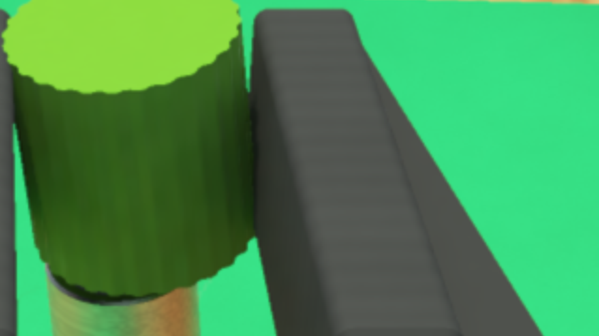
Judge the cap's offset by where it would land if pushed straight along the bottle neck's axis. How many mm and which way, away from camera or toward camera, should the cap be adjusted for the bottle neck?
1 mm toward the camera.
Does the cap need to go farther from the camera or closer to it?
Closer to the camera, by 1 mm.
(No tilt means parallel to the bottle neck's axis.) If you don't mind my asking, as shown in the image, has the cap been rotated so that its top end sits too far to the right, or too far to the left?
Its top end sits 2° too far to the left.
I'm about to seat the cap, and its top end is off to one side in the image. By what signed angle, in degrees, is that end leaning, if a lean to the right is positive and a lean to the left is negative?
-2°
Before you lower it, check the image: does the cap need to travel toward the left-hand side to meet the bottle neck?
Yes
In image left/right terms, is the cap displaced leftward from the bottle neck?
No
